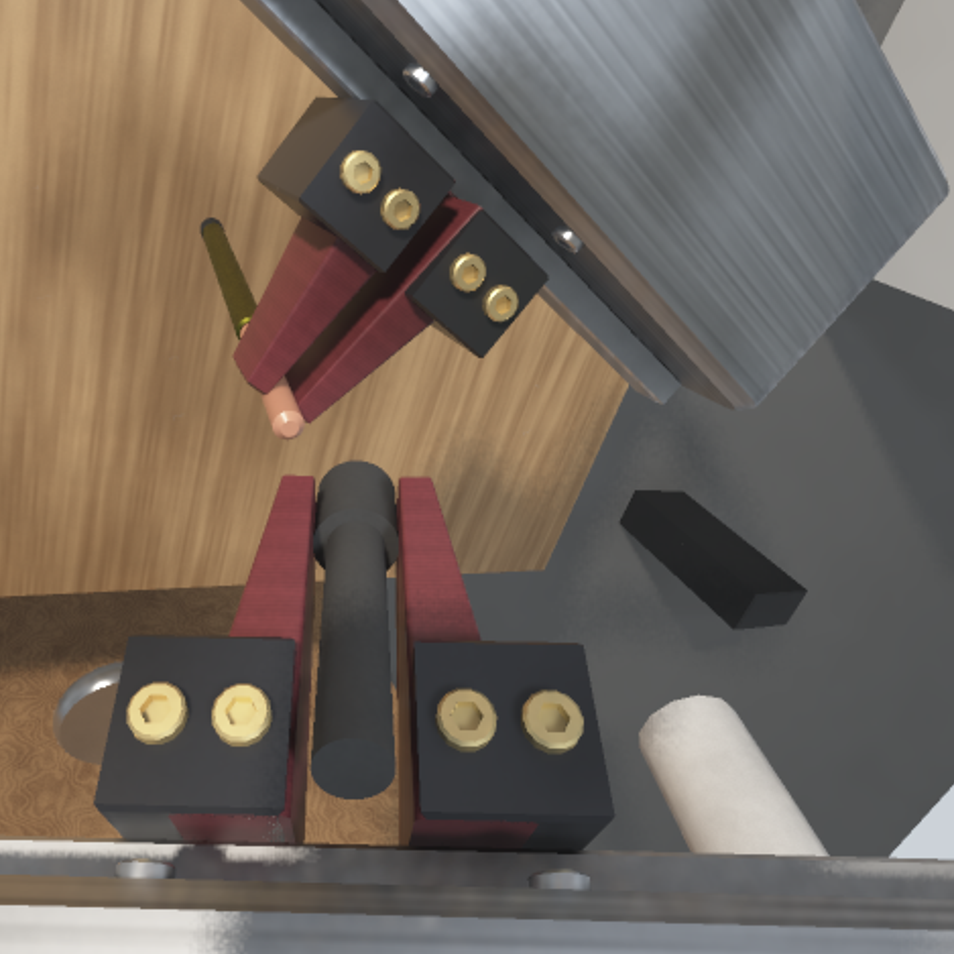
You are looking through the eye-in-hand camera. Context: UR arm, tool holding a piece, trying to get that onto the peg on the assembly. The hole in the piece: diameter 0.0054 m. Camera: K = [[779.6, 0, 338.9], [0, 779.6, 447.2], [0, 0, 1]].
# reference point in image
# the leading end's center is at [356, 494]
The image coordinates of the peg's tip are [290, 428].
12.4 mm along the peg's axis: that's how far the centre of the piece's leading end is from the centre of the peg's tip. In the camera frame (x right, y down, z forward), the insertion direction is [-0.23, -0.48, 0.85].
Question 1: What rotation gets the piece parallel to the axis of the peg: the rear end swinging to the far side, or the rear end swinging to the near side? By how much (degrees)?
far side, 9°

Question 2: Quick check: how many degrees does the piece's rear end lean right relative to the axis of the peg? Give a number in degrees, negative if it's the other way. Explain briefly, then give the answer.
Leading end at [356, 494]
30 mm back along its center line: [354, 627]
If it were straight, that would be at [423, 635]
The difference has a component of 59.8 px left
At about 8.99 px/mm, that's 59.8 / 8.99 = 6.7 mm
Its rear end leans asin(6.7 / 30) = 13° that way, so its leading end points right
So: -13

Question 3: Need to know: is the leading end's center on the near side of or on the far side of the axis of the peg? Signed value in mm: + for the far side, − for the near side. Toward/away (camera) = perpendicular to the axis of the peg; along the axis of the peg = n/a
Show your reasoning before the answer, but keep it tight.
Leading end at [356, 494], peg at [290, 428]
Gap along the axis ≈ 12.4 mm
Pushed straight on, it lands at [336, 452]
Its miss has a component of 40.3 px to the far side
Scale that way ≈ 5.5 px/mm
Offset = 40.3 / 5.5 = 7.3 mm
So: 7.3

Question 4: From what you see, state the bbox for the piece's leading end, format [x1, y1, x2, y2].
[318, 459, 394, 527]

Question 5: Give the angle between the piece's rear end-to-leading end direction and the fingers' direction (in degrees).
25°

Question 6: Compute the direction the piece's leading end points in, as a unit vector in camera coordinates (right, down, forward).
[0.03, -0.43, 0.90]

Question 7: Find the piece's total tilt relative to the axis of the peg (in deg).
15°
